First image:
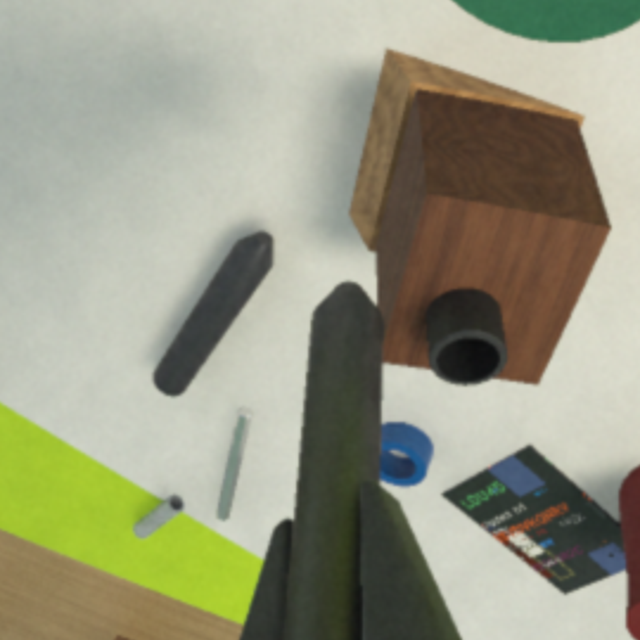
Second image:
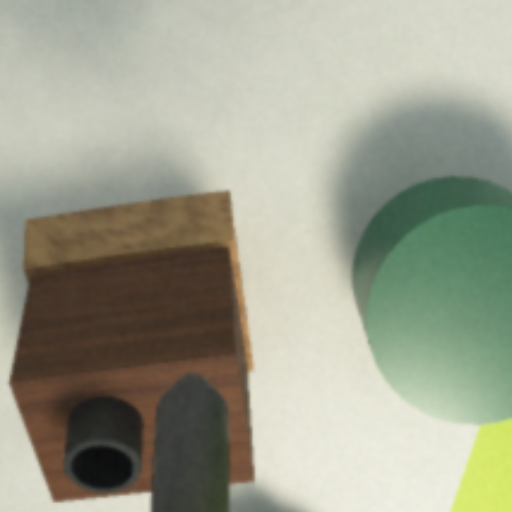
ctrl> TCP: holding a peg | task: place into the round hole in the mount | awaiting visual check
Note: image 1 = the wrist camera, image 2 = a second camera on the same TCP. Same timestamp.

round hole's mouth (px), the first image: x=468, y=360
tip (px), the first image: x=348, y=292
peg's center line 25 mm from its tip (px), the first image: x=342, y=403
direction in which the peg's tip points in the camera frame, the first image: [0.06, -0.82, 0.57]
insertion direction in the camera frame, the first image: [0.03, -0.81, 0.58]
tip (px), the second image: x=192, y=384
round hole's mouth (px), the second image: x=102, y=467
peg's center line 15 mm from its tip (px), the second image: x=191, y=444
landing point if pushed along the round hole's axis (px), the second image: x=192, y=346
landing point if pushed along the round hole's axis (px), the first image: x=349, y=253

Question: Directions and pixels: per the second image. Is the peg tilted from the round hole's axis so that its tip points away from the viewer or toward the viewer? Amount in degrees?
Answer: 1° away

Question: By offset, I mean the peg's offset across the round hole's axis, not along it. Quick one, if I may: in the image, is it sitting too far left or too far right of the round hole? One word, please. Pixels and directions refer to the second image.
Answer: right

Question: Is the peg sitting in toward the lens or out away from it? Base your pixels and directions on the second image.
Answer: in

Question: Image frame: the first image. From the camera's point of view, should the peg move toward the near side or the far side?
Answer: Toward the far side.

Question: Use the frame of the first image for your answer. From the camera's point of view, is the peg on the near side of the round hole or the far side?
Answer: The near side.
